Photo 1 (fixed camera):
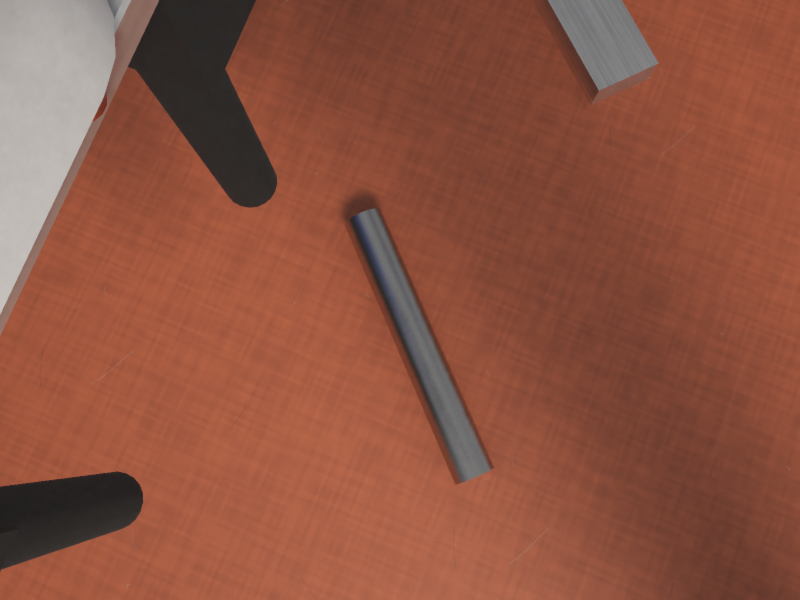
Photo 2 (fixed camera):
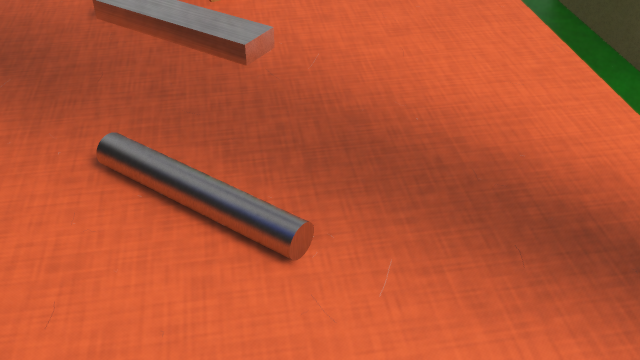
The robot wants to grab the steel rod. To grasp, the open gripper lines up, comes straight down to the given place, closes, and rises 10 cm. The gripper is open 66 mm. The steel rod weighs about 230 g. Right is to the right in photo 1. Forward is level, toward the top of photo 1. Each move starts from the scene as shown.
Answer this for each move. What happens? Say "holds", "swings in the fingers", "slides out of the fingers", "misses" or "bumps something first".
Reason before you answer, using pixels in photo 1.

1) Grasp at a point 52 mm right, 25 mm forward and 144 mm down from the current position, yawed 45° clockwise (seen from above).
Open fingertips: (336, 353) and (475, 289)
Their height above the table: 6 mm
Way in: clear.
The fingers overlap it by 11 mm from their tips.
Width at the pads: 17 mm
Once gripped, the pads press on it head-on.
Weight: about 230 g
Center of mass: (417, 342), 10 mm horizontally from the middle of where it's gripped
The pads can hold that.
Answer: holds

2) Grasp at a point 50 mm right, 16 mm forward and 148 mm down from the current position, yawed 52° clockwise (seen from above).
Open fingertips: (330, 367) and (475, 320)
Their height above the table: 2 mm
Way in: clear.
The fingers overlap it by 15 mm from their tips.
Width at the pads: 16 mm
Once gripped, the pads press on it about 5° from head-on.
Weight: about 230 g
Center of mass: (417, 342), 2 mm horizontally from the middle of where it's gripped
The pads can hold that.
Answer: holds

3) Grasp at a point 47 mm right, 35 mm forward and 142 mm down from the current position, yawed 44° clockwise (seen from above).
Open fingertips: (326, 332) and (463, 266)
Their height above the table: 8 mm
Way in: clear.
The fingers overlap it by 10 mm from their tips.
Width at the pads: 16 mm
Once gripped, the pads press on it about 5° from head-on.
Weight: about 230 g
Center of mass: (417, 342), 21 mm horizontally from the middle of where it's gripped
The pads can hold that.
Answer: holds
